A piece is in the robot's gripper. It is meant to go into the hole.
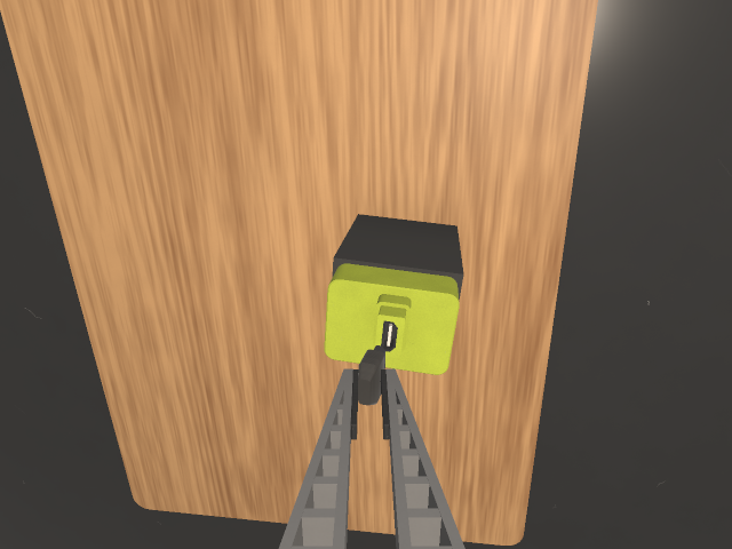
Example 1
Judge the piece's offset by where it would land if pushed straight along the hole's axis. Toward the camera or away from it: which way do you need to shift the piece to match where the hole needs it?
Toward

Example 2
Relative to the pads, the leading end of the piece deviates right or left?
right

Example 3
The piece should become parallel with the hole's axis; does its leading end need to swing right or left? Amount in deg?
9° left

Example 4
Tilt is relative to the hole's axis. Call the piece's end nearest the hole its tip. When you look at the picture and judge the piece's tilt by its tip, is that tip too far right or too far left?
The tip is too far right.

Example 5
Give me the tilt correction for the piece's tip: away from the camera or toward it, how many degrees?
Away from the camera, 3°

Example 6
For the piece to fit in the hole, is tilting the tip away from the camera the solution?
Yes

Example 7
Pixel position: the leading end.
(380, 358)

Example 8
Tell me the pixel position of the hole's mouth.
(389, 336)

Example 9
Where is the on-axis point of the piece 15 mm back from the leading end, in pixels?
(371, 376)

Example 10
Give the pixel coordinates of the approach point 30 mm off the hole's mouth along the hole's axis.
(382, 372)

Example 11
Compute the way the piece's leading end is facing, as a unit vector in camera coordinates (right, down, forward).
[0.29, -0.38, 0.88]

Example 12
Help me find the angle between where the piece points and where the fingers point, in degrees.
17

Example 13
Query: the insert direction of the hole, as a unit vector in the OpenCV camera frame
[0.13, -0.38, 0.92]

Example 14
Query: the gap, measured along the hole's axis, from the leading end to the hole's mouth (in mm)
11.6

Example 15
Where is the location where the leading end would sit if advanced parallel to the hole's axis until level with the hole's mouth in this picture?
(383, 345)

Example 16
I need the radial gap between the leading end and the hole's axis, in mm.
5.8

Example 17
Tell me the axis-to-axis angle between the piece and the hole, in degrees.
9
